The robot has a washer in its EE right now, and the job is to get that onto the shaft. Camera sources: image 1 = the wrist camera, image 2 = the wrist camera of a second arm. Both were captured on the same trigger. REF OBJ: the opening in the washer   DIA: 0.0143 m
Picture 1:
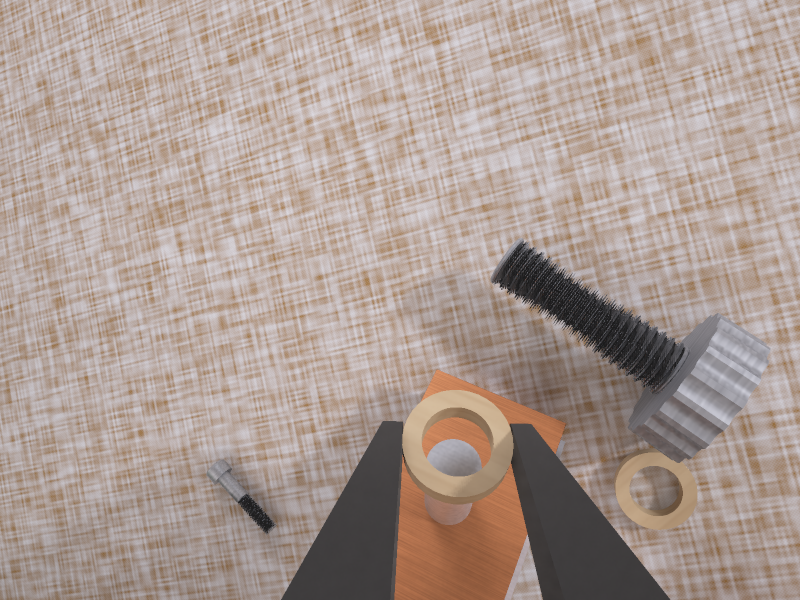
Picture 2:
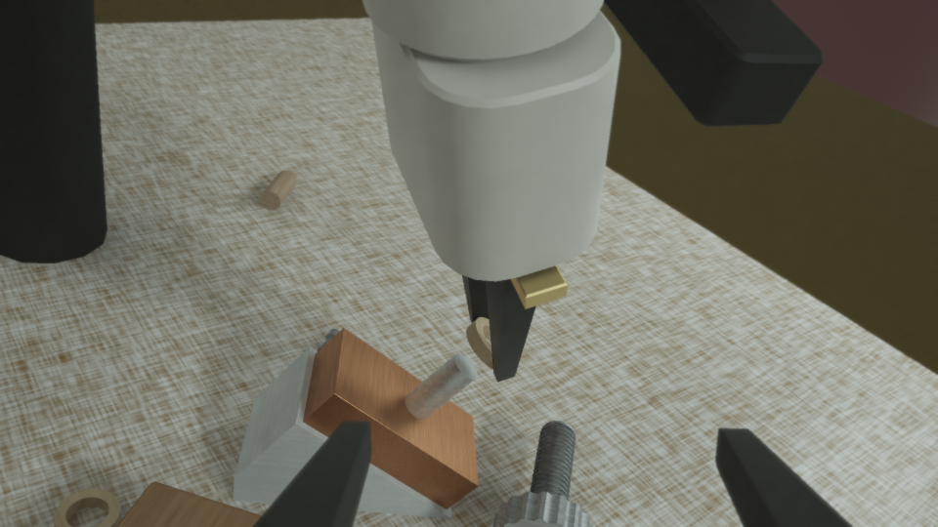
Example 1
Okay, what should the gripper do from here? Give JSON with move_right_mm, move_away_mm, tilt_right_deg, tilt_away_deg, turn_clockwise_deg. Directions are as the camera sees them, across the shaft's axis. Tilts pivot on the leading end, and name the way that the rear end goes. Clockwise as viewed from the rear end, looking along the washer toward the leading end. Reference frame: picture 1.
{"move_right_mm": 0.1, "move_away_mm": 0.4, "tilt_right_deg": 0, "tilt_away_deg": 0, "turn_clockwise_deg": 0}
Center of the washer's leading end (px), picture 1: (456, 450)
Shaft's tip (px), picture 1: (453, 466)
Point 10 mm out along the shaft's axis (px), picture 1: (456, 451)
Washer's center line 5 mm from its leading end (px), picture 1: (457, 441)
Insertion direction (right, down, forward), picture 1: [0.02, 0.54, 0.84]
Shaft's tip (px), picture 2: (465, 366)
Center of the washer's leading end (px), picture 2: (486, 348)
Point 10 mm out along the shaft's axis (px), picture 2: (483, 351)
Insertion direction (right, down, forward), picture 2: [-0.70, 0.62, 0.36]
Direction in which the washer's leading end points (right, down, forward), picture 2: [-0.70, 0.62, 0.36]
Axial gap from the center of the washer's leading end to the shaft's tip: 11.5 mm
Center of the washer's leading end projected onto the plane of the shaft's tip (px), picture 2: (465, 365)
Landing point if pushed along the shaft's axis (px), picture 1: (453, 467)
